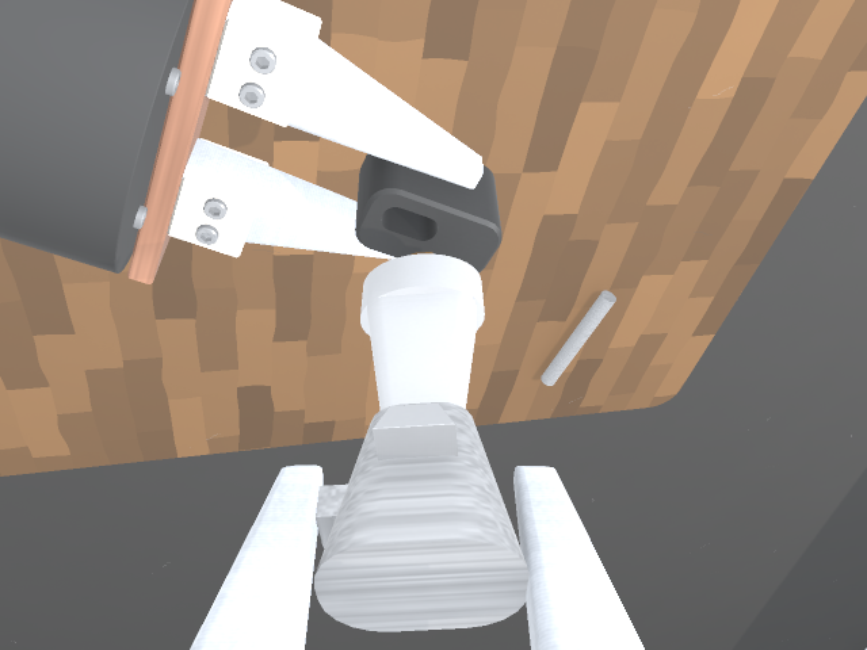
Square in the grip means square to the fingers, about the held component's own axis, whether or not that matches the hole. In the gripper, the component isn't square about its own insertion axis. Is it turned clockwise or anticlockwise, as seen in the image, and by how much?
anticlockwise, 5°
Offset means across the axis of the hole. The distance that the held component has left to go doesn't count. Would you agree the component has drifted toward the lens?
No
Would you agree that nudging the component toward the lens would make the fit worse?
No
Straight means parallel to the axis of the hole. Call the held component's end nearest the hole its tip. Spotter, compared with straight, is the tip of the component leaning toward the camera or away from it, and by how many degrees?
Away from the camera, 6°
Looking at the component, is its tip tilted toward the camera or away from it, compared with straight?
away
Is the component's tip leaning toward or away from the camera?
It's leaning away from the camera.
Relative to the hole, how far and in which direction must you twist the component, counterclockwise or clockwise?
Twist it 29° clockwise.
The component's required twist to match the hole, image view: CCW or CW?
CW
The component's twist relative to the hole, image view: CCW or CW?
CCW
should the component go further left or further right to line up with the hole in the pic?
further left
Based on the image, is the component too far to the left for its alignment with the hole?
No
